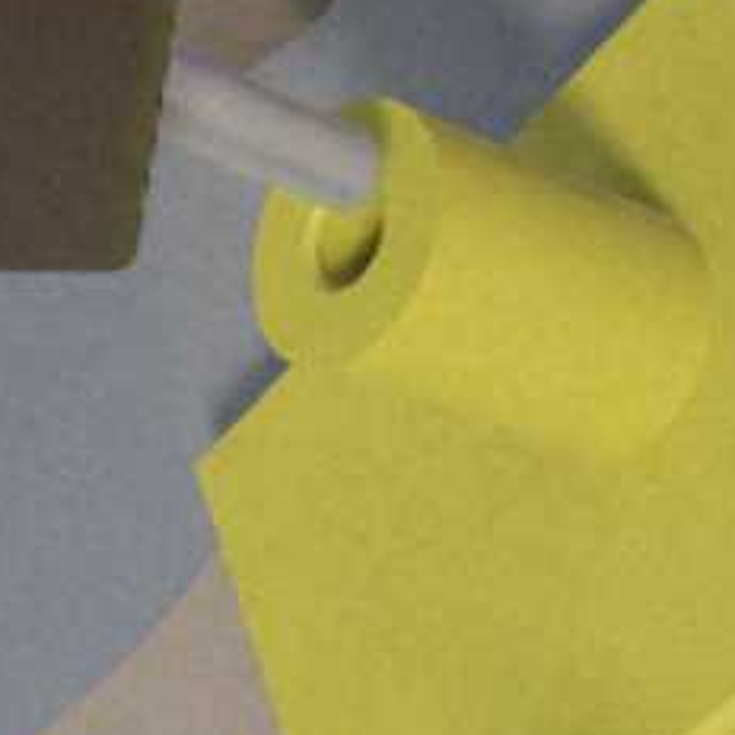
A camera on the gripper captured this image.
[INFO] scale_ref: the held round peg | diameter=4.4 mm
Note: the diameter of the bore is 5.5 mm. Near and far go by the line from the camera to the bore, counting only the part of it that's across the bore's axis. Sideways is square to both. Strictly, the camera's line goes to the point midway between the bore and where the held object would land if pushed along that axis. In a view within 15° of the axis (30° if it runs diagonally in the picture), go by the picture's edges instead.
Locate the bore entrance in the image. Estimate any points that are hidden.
(343, 233)
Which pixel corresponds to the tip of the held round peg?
(372, 183)
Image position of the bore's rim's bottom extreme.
(325, 282)
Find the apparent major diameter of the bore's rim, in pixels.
105 px
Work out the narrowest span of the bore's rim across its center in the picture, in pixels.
63 px
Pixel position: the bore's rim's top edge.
(362, 184)
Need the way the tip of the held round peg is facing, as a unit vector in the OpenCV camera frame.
[0.77, 0.18, 0.61]
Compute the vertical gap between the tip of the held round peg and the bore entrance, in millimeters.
2.3 mm
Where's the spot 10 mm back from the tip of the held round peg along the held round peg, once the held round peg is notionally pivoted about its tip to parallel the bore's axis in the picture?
(228, 126)
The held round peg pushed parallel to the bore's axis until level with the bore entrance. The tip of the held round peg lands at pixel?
(404, 196)
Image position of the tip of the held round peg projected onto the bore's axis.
(311, 221)
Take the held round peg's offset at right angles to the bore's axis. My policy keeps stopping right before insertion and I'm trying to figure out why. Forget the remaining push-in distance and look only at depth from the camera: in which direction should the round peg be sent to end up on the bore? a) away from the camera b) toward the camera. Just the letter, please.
a
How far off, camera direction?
3.7 mm too close to the camera.
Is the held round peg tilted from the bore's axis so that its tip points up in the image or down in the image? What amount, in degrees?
Down, 2°
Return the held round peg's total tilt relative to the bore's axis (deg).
4°
